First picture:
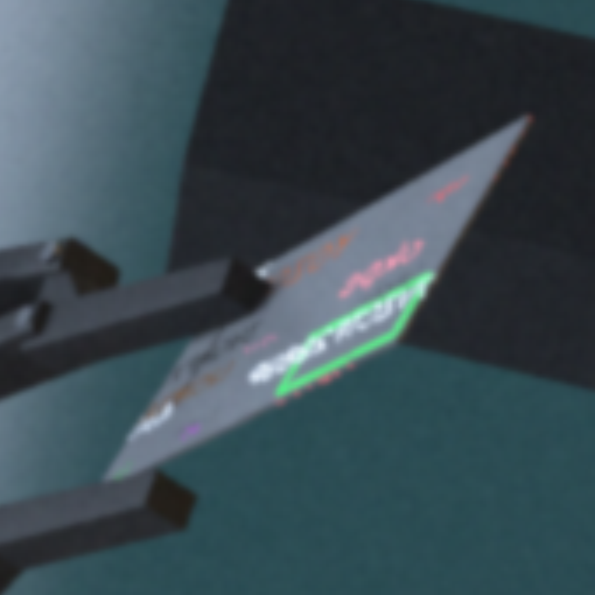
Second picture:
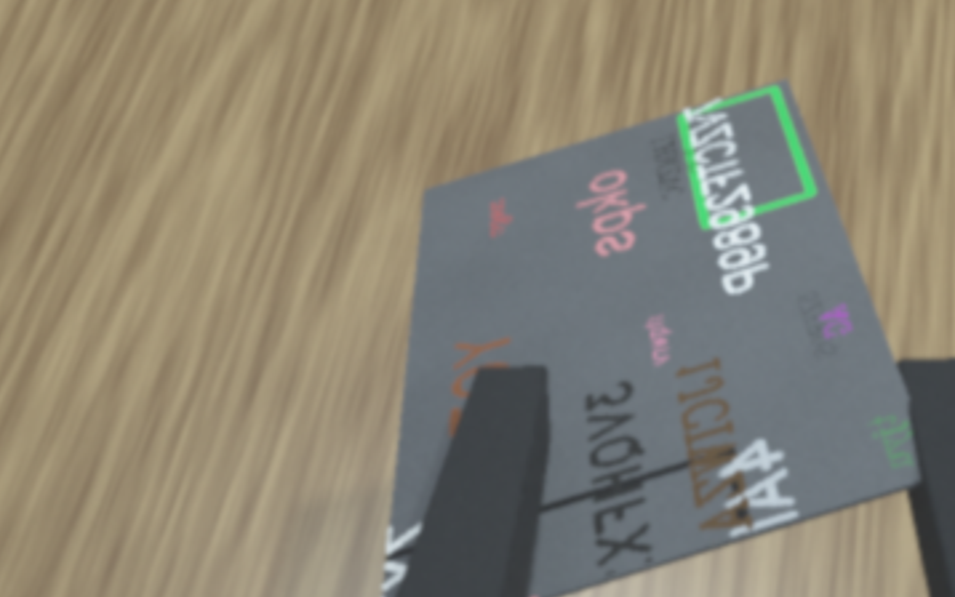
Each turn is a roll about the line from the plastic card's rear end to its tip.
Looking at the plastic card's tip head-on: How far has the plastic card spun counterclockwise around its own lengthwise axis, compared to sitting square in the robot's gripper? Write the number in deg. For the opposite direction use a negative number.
-15

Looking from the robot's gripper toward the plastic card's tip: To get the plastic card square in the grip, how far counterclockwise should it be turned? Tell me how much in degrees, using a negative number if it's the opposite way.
-15

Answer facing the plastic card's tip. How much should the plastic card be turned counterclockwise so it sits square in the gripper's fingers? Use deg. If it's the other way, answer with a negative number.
15

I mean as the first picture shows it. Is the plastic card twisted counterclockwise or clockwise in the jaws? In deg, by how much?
Clockwise, 15°
